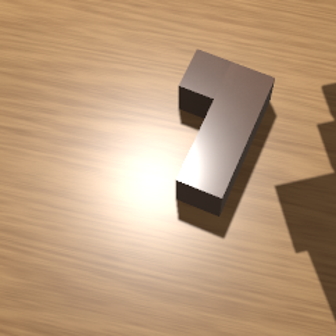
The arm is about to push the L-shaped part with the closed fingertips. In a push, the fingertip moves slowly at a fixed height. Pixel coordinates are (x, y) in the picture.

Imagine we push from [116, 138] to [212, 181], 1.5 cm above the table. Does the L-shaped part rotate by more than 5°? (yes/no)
yes
